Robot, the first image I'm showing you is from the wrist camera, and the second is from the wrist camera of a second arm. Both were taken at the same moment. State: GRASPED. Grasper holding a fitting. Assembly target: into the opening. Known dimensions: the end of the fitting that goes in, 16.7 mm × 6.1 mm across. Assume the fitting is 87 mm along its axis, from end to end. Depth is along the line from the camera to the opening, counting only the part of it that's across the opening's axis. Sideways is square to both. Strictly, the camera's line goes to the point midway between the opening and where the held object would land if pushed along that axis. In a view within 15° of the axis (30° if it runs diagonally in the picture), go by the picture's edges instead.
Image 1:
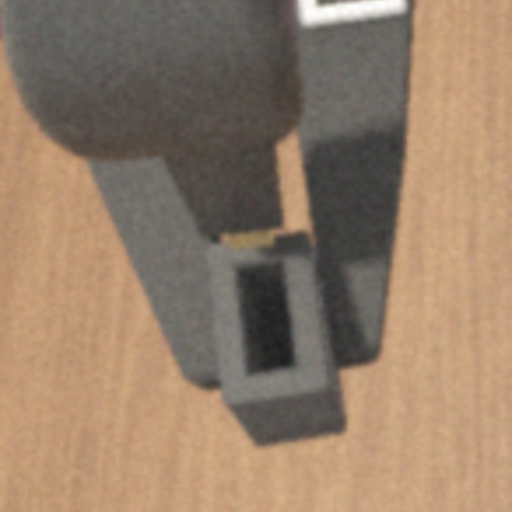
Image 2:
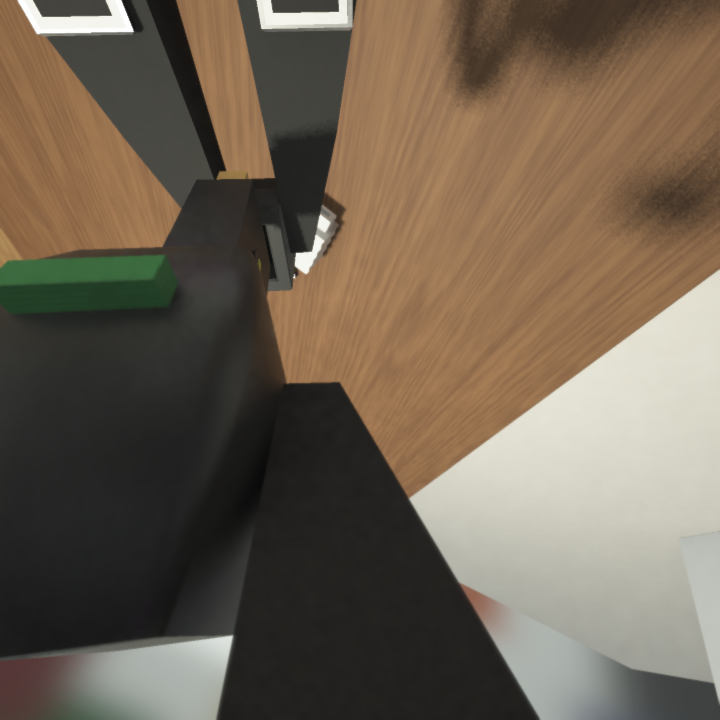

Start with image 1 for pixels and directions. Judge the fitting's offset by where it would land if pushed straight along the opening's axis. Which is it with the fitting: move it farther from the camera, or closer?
Move it closer to the camera, 16.1 mm.
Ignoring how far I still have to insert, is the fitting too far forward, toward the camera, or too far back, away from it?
It's too far back.
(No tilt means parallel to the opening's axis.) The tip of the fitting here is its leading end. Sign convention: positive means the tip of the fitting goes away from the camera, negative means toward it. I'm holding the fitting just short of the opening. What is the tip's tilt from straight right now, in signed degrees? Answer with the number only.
3
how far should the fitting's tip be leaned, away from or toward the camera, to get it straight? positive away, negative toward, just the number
-3°
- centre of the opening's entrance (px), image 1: (266, 314)
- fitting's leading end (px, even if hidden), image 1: (252, 206)
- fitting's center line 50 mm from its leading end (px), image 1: (184, 18)
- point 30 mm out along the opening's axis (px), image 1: (224, 227)
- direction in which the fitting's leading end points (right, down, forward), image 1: [-0.04, 0.28, 0.96]
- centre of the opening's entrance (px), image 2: (259, 255)
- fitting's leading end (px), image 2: (244, 200)
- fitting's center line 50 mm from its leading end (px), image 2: (209, 340)
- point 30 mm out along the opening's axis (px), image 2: (244, 318)
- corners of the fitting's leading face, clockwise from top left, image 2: (228, 174), (247, 173), (258, 224), (241, 224)
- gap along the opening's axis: 3.0 mm
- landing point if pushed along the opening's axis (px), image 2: (246, 196)
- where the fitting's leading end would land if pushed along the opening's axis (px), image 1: (255, 215)
